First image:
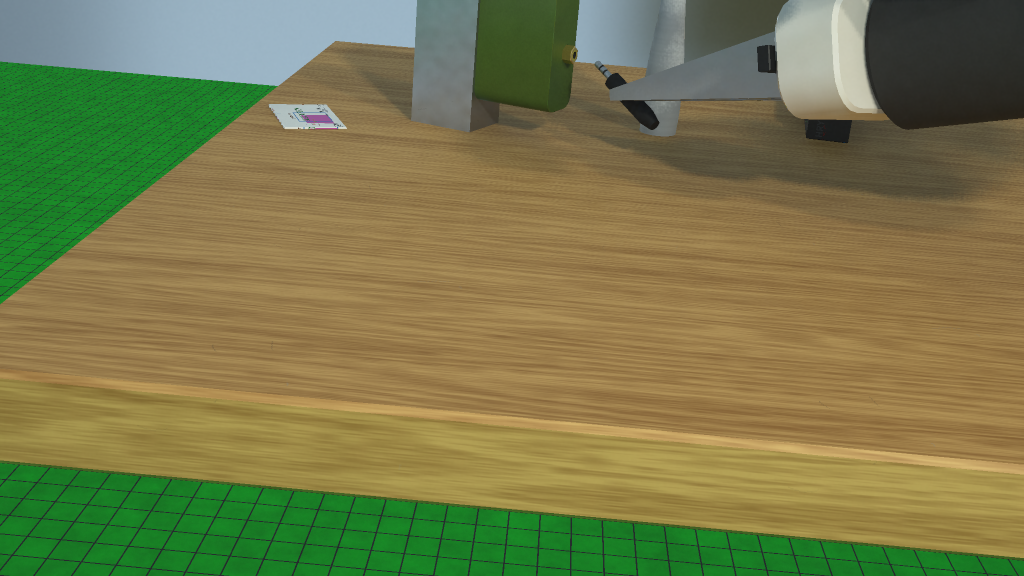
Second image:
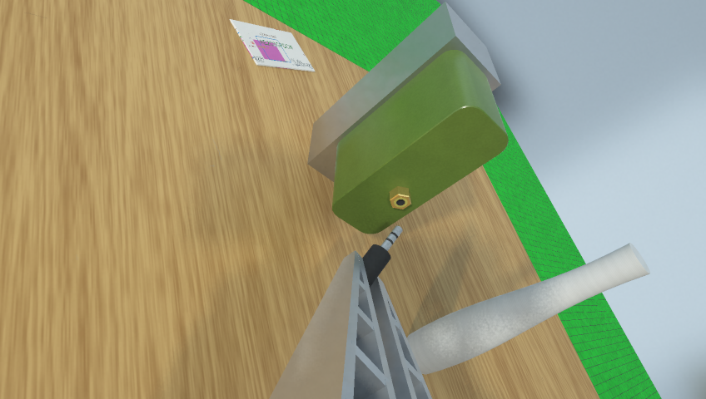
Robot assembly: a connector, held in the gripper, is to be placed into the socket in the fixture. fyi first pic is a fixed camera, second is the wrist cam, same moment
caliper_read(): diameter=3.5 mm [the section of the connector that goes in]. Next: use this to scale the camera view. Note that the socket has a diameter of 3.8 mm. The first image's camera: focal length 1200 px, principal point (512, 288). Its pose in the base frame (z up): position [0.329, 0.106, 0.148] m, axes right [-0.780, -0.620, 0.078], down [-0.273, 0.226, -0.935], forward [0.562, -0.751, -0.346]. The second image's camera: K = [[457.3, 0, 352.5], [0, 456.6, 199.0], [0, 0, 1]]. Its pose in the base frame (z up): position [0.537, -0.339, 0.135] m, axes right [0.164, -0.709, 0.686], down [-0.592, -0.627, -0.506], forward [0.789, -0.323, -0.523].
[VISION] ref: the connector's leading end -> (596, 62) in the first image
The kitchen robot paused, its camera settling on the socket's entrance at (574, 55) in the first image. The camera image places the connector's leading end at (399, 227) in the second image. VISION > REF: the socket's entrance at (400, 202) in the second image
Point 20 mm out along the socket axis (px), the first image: (609, 60)
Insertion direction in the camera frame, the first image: [-0.88, -0.22, 0.41]
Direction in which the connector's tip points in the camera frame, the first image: [-0.55, -0.71, 0.44]
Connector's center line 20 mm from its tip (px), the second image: (372, 263)
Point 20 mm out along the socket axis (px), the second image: (403, 238)
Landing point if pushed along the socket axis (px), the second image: (398, 205)
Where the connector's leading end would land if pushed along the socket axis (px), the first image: (574, 59)

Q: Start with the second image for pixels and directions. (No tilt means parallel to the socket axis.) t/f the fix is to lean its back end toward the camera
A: true

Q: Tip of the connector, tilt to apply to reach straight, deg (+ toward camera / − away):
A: -5°

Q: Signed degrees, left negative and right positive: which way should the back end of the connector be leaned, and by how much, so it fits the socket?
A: +34°

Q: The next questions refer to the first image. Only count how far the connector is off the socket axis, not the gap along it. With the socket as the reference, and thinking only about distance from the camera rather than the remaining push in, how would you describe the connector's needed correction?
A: Closer to the camera

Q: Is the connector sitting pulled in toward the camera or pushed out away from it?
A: Pushed out away from the camera, 1 mm.
